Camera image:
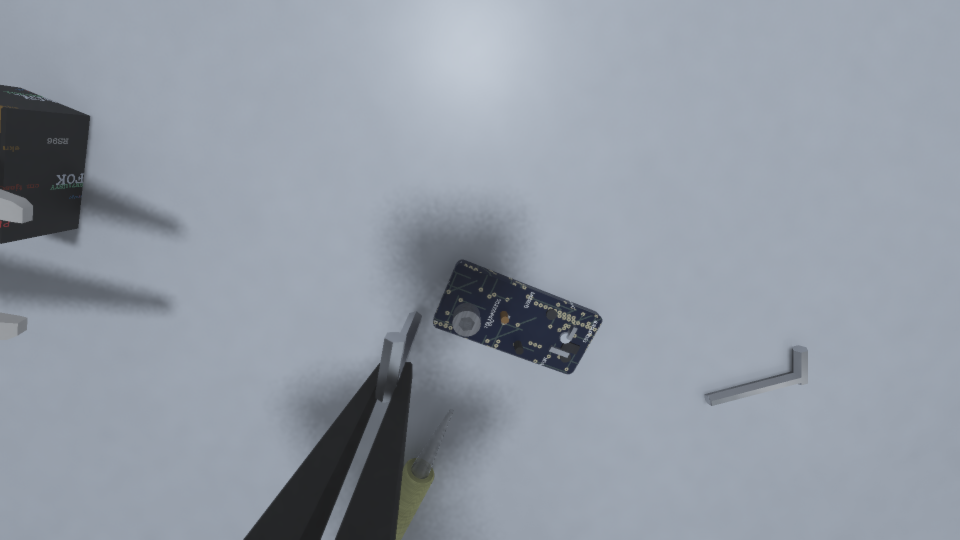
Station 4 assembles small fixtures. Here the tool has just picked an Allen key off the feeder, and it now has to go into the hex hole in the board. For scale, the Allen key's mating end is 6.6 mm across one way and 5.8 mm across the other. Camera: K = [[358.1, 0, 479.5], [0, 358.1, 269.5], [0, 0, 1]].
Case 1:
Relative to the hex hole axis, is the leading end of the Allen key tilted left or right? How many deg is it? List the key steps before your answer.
Leading end at (415, 317)
50 mm back along its center line: (386, 387)
If it were straight, that would be at (393, 389)
The difference has a component of 7.4 px left
At about 3.32 px/mm, that's 7.4 / 3.32 = 2.2 mm
Its rear end leans asin(2.2 / 50) = 3° that way, so its leading end points right
Answer: Right, 3°

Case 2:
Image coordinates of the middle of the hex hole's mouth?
(466, 323)

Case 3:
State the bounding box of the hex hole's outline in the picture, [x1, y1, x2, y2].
[458, 317, 474, 330]

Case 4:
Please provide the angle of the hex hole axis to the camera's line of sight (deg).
27°

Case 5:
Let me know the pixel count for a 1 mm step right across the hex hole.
2.2

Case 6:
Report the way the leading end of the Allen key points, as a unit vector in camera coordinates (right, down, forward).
[0.00, -0.30, 0.95]

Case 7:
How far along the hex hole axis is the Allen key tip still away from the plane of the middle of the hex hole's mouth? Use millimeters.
0.3 mm

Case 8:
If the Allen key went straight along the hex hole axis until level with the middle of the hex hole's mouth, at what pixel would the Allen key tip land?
(415, 317)
